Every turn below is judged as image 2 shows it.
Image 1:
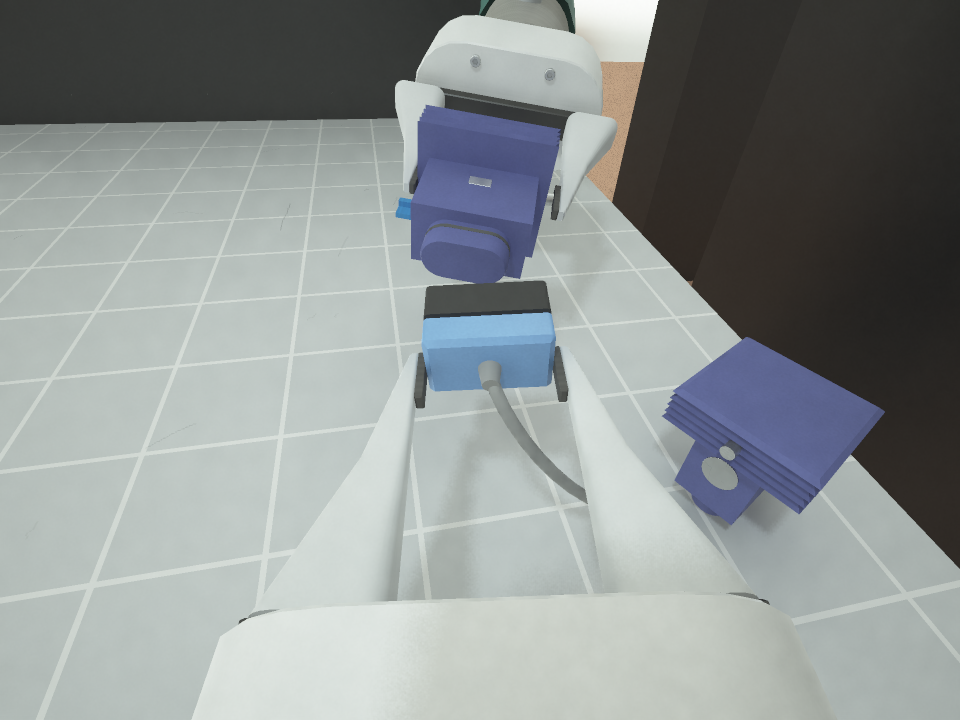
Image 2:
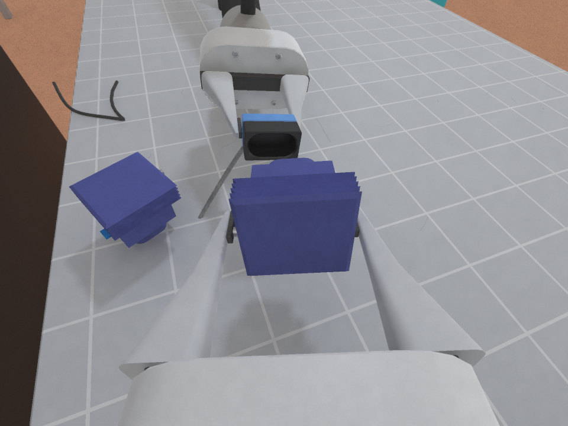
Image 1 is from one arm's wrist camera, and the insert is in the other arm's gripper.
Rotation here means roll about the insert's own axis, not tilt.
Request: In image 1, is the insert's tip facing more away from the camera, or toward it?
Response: toward
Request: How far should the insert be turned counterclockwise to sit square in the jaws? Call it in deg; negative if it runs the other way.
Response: 0
